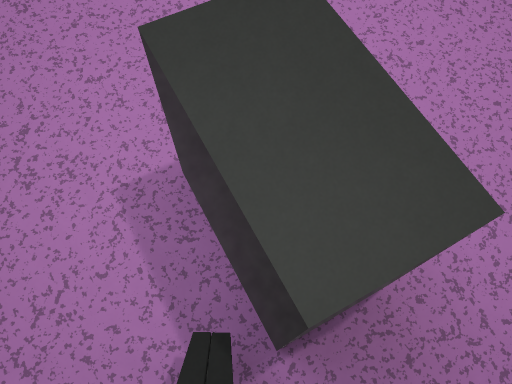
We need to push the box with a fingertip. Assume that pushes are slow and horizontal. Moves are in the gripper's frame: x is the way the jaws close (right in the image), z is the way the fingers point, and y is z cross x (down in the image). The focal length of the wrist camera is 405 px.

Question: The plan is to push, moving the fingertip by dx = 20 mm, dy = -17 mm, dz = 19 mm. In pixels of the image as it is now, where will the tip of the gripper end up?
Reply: (277, 260)

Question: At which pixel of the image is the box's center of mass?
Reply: (286, 185)

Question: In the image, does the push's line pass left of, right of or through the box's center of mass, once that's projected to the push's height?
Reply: Right of it

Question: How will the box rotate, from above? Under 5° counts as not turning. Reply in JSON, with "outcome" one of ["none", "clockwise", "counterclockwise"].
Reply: {"outcome": "counterclockwise"}
